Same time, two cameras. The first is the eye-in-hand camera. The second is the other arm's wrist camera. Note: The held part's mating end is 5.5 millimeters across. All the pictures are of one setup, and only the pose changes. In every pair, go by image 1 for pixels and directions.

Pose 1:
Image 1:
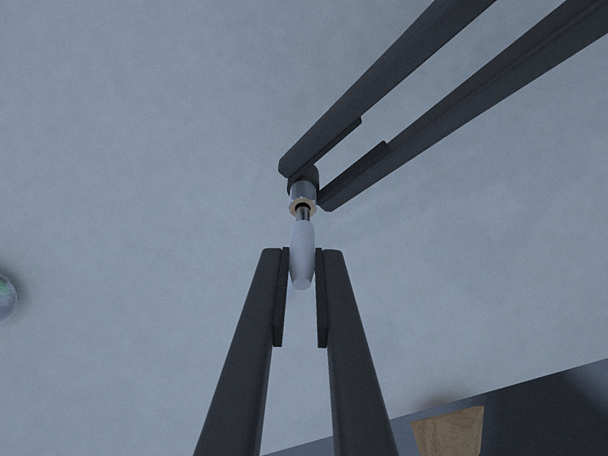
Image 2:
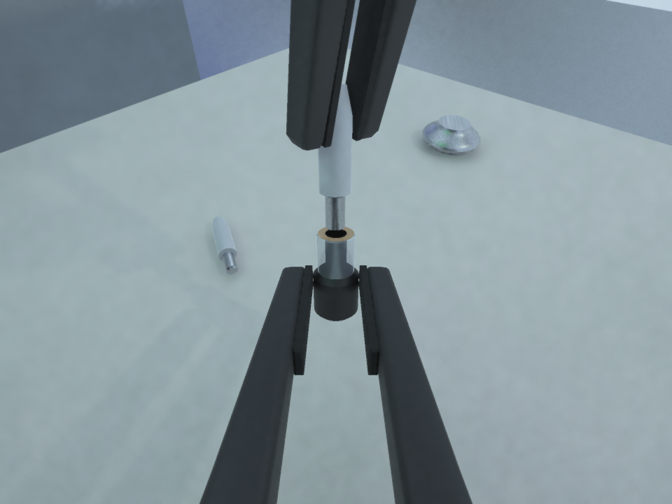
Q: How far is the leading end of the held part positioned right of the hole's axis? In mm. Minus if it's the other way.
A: +0.2
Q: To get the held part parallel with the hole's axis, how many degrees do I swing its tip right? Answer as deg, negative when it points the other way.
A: 0
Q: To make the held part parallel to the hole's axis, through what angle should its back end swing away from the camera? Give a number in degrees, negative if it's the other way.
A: 0
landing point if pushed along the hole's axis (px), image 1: (303, 208)
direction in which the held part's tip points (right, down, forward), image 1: [0.01, -0.64, 0.77]

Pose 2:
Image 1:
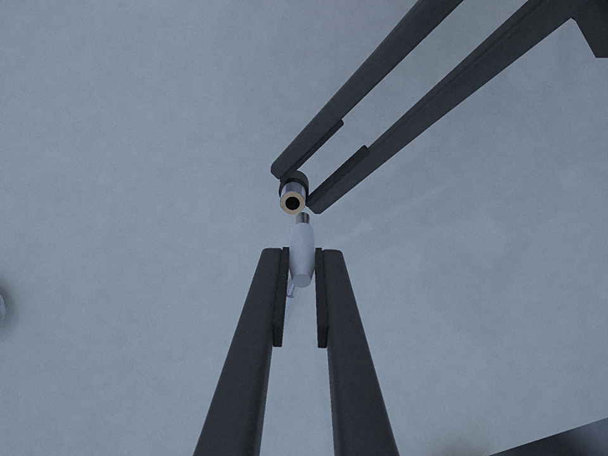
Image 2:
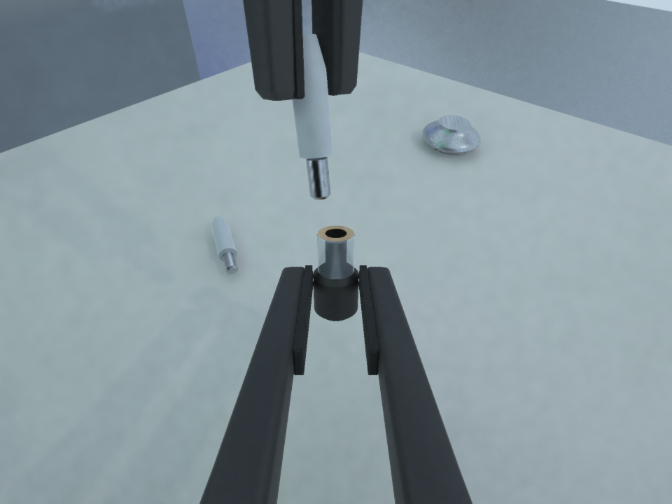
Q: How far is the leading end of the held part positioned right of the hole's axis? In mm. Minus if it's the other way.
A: +4.6
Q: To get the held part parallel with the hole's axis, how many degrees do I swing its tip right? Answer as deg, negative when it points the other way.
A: +1
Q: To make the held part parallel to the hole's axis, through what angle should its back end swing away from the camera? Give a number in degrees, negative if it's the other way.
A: -7
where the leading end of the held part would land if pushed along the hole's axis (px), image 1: (303, 205)
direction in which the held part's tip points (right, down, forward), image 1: [0.01, -0.55, 0.84]

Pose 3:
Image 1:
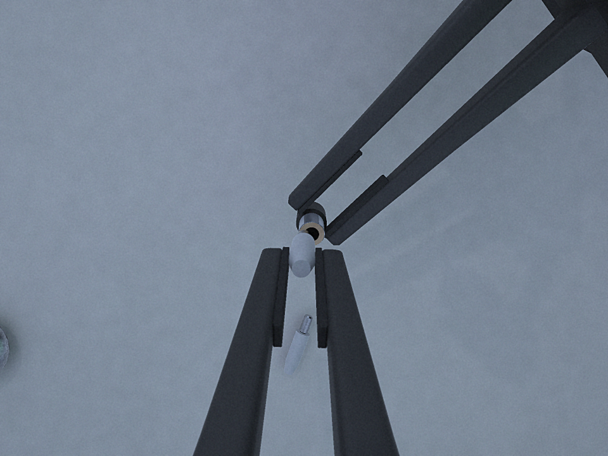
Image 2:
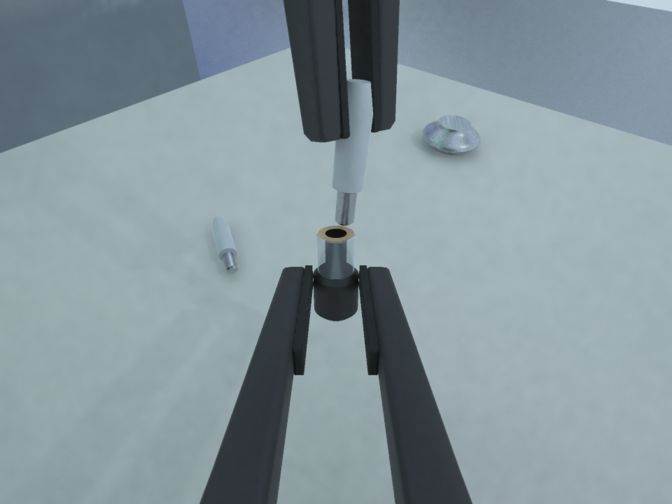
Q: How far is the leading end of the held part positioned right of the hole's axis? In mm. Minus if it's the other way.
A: -3.1
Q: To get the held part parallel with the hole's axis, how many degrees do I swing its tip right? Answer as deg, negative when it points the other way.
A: 0
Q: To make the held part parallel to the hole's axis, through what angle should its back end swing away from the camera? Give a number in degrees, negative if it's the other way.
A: +6
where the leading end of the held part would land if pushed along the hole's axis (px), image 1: (304, 233)
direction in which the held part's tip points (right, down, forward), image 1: [0.02, -0.24, 0.97]
